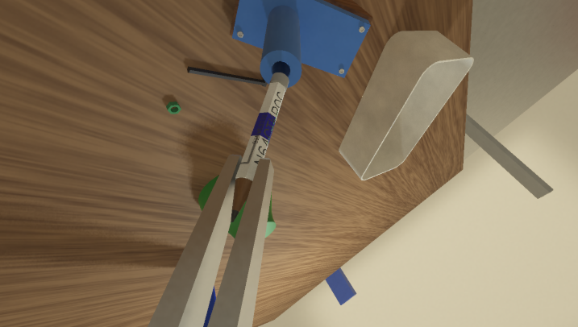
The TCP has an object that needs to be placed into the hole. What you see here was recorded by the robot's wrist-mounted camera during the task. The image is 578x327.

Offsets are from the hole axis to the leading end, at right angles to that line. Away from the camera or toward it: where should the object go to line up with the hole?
Toward it
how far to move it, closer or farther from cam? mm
closer, 3.9 mm
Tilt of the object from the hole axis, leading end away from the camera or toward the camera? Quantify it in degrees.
Toward, 12°
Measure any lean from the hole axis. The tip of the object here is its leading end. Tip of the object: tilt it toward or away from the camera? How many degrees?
Away, 12°
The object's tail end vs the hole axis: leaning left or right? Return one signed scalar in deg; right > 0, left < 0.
-10
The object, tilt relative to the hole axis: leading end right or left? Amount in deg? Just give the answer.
Right, 10°
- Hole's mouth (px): (281, 70)
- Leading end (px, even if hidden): (280, 78)
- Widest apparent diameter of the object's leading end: 14 px
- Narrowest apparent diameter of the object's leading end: 10 px
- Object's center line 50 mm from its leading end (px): (258, 144)
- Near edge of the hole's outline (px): (281, 61)
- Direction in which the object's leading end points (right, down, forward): [0.12, -0.81, 0.58]
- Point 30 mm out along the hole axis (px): (279, 98)
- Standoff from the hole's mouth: 2.3 mm
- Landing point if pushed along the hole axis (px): (281, 76)
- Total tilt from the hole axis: 16°
